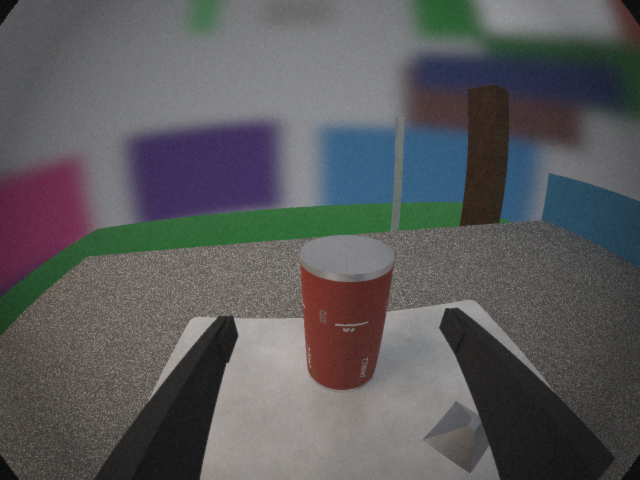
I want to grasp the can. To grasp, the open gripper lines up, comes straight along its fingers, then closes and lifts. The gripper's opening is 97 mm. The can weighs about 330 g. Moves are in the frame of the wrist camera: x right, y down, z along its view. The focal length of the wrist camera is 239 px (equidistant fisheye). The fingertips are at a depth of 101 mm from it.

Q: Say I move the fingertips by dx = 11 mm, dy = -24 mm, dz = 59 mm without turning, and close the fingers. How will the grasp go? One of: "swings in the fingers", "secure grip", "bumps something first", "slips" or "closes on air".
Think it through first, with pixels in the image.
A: Open fingertips: [280, 263] and [418, 259]
Their height above the table: 117 mm
Way in: clear.
The fingers overlap it by 25 mm from their tips.
Width at the pads: 62 mm
Once gripped, the pads press on it about 15° from head-on.
Weight: about 330 g
Center of mass: [344, 319]
The pads can hold that.
Answer: secure grip
